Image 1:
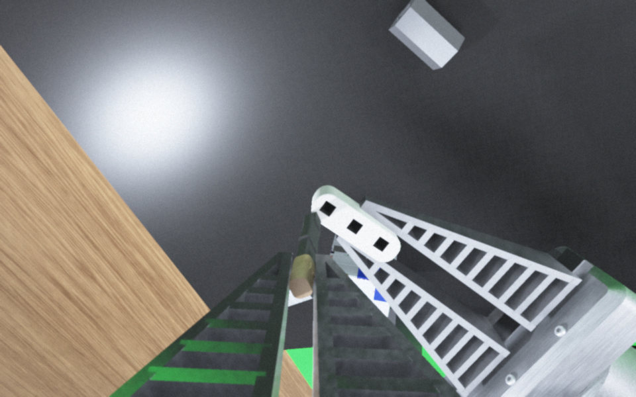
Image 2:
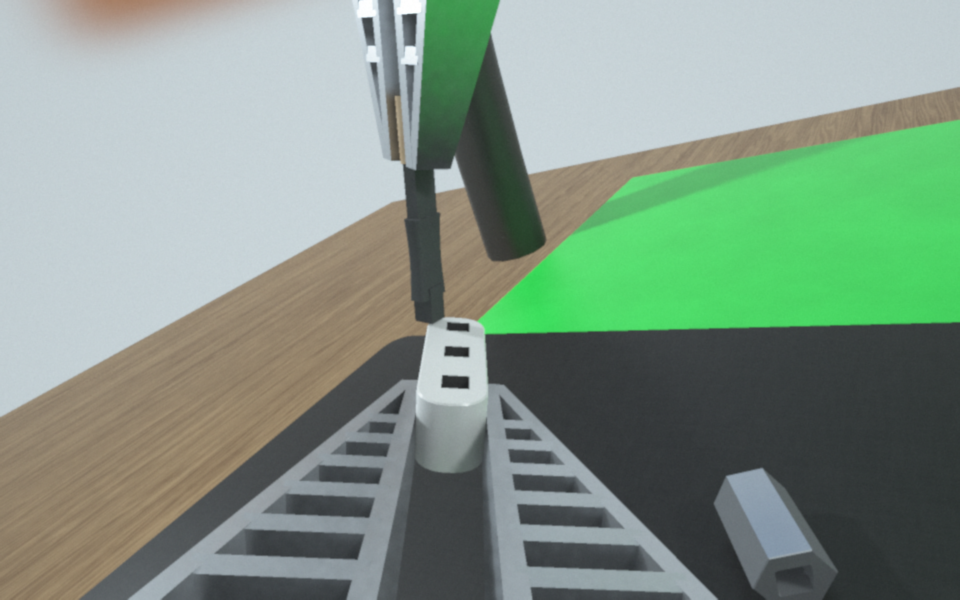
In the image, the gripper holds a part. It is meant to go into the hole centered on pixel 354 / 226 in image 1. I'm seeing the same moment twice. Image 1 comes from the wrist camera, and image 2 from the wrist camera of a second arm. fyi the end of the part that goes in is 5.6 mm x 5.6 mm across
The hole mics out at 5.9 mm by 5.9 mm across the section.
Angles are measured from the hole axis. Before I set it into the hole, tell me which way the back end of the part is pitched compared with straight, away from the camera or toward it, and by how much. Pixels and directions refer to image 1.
Away from the camera by 5°

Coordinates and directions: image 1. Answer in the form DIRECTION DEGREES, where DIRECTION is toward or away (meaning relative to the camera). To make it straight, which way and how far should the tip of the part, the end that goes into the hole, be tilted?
away 5

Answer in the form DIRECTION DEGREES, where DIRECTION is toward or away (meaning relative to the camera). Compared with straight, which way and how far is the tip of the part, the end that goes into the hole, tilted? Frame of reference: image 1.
toward 5

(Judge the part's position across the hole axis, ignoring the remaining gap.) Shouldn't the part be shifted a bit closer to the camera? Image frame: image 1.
No

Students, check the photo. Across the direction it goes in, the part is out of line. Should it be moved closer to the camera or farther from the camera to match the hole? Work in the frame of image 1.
Farther

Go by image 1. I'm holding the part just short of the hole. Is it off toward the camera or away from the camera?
It's off toward the camera.

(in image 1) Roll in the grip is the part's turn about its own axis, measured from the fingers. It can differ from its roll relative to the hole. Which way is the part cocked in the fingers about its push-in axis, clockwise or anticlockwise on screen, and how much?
anticlockwise, 27°

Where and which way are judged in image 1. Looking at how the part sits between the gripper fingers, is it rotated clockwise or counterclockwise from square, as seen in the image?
Counterclockwise

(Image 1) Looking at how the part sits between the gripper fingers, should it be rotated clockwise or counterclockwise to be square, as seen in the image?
Clockwise

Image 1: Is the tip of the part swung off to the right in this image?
Yes.

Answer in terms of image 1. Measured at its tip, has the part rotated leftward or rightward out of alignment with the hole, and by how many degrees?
Rightward, 4°

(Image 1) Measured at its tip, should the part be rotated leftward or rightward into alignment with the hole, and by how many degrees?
Leftward, 4°

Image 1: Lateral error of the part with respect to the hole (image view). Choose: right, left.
Left

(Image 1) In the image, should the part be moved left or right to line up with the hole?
Right

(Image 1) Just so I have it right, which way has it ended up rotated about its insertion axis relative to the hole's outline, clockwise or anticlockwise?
Clockwise

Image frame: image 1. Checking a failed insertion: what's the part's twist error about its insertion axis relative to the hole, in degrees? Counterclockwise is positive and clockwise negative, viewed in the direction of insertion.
-32°
